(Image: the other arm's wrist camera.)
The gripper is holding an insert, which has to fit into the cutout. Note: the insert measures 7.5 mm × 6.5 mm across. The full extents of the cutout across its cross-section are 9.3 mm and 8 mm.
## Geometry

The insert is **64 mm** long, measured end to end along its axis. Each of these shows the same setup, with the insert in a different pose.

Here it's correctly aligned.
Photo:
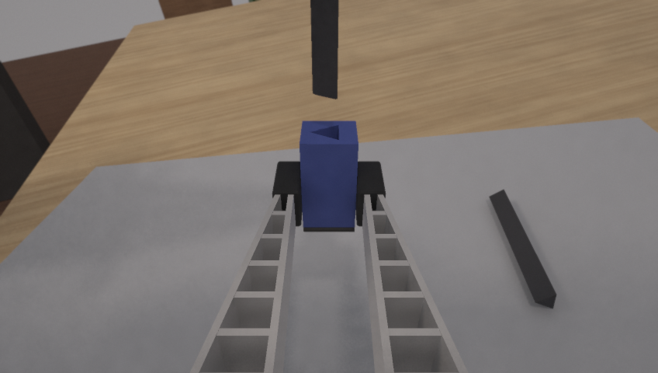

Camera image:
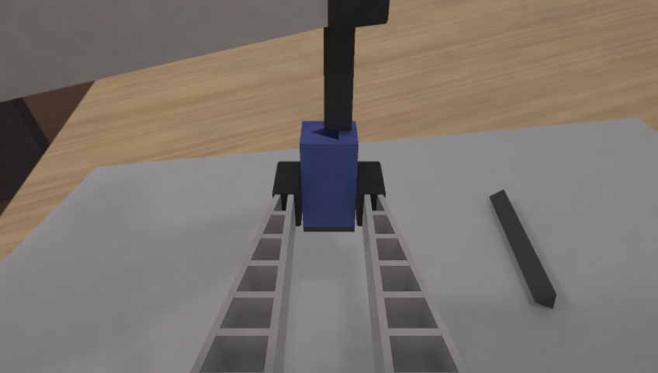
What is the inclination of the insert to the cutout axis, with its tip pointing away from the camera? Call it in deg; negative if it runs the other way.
0
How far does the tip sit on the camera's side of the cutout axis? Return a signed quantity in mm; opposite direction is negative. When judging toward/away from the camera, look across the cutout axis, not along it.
0

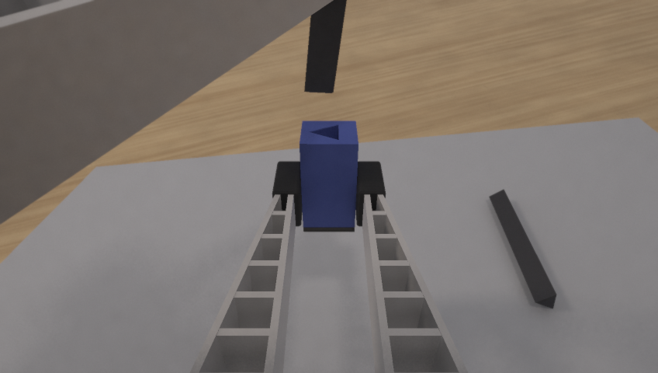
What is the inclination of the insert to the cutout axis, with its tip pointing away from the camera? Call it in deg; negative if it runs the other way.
+12
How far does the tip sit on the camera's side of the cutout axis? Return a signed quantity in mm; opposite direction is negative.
0

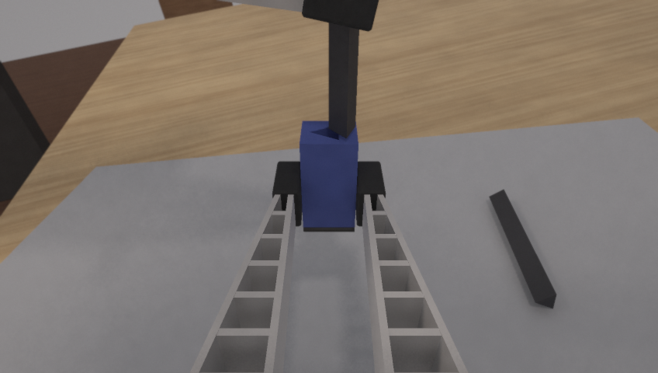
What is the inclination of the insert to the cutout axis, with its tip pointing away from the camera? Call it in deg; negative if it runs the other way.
0
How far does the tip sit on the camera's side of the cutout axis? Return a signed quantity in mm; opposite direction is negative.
+2

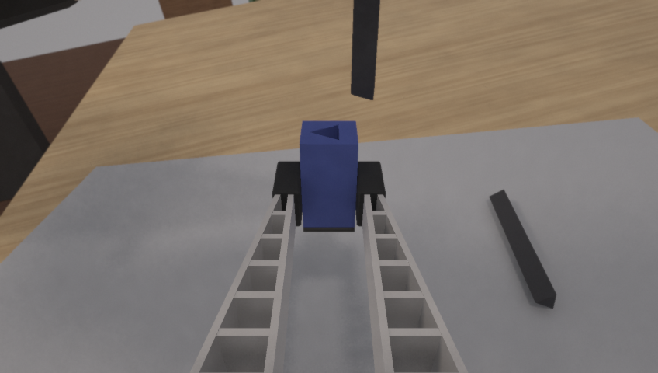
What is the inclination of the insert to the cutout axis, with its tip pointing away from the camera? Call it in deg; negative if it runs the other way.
0
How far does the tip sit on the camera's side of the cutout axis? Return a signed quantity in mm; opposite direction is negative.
-6

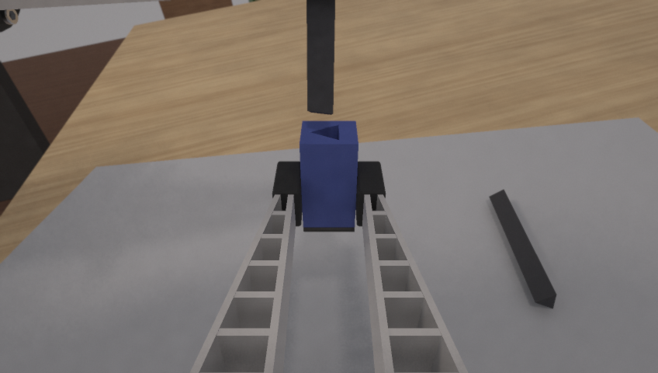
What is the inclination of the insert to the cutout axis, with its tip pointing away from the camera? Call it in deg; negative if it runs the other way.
-11
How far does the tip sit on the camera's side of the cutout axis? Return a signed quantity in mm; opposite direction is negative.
+1

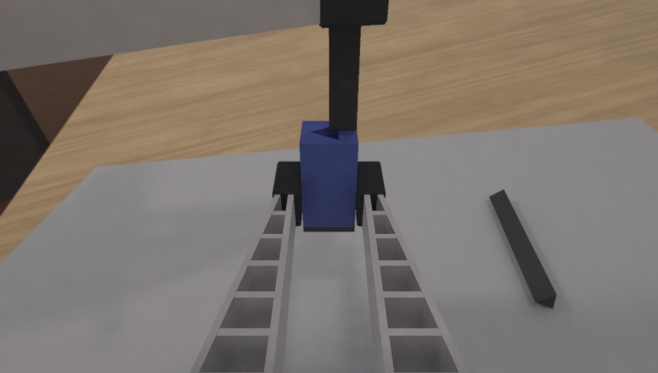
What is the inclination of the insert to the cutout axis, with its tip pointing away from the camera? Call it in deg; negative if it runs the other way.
0
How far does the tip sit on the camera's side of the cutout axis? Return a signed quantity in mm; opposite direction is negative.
+1
